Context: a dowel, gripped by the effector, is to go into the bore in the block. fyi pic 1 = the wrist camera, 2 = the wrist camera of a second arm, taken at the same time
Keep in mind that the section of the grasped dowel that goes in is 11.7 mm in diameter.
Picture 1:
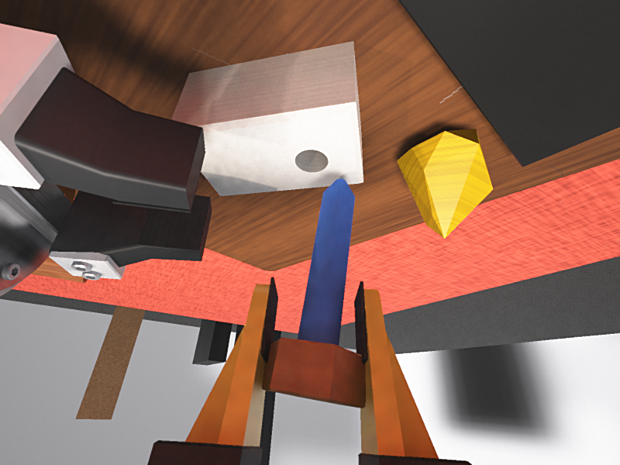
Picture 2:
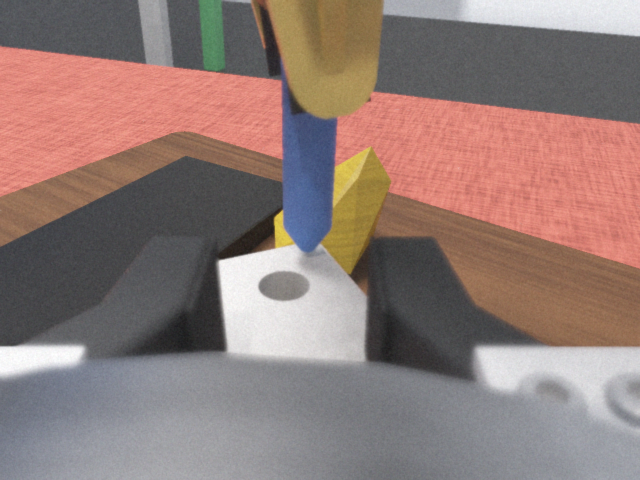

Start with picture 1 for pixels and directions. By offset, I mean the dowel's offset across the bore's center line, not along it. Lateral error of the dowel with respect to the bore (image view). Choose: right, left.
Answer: Right
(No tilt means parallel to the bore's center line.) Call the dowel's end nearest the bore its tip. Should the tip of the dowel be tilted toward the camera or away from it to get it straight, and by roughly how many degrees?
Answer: Toward the camera, 2°
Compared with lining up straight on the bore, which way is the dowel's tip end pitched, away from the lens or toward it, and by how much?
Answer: Away from the lens, 2°
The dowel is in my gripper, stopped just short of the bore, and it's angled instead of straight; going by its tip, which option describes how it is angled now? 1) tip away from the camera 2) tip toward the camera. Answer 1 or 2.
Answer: 1
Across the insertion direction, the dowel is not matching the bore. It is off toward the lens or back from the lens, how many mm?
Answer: Back from the lens, 8.0 mm.
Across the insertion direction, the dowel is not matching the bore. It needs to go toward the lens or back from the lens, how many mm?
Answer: Toward the lens, 8.0 mm.
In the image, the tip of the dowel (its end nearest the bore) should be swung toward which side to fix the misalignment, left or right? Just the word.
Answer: left
